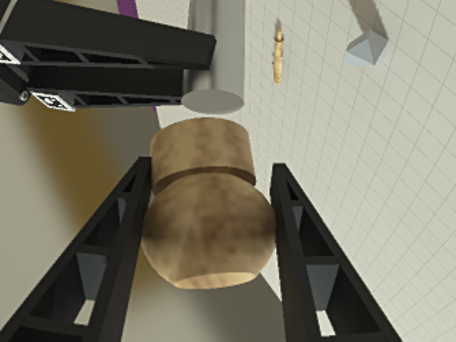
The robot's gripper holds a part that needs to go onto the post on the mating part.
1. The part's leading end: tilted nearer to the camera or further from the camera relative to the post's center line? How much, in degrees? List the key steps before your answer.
If it were straight, the part would be seen about 72° from end-on
It's seen about 62° from end-on
Its rear end leans 72 - 62 = 10° nearer to the camera, so its leading end points further from the camera
Final answer: 10° further
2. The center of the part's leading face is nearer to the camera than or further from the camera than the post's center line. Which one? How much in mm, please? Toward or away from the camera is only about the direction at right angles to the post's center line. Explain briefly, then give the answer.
Leading end at (199, 142), post at (212, 102)
Gap along the axis ≈ 15.1 mm
Pushed straight on, it lands at (202, 100)
Its miss has a component of 2.2 px nearer to the camera
Scale that way ≈ 1.18 px/mm
Offset = 2.2 / 1.18 = 1.9 mm
Final answer: 1.9 mm nearer
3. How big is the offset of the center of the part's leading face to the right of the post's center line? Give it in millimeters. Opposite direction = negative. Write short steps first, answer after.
Leading end at (199, 142), post at (212, 102)
Gap along the axis ≈ 15.1 mm
Pushed straight on, it lands at (202, 100)
Its miss has a component of 10.5 px to the left
Scale that way ≈ 2.96 px/mm
Offset = 10.5 / 2.96 = 3.5 mm
Final answer: -3.5
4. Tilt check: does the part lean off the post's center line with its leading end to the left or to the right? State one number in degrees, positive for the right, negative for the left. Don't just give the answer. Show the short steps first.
Leading end at (199, 142)
30 mm back along its center line: (209, 231)
If it were straight, that would be at (194, 235)
The difference has a component of 14.6 px to the right
At about 3.35 px/mm, that's 14.6 / 3.35 = 4.4 mm
Its rear end leans asin(4.4 / 30) = 8° that way, so its leading end points to the left
Final answer: -8
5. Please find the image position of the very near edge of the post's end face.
(213, 89)
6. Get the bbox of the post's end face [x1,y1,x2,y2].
[181, 89, 243, 114]
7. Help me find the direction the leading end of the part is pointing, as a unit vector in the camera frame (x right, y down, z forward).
[-0.11, -0.80, 0.59]
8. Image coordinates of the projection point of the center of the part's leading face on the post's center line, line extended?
(210, 145)
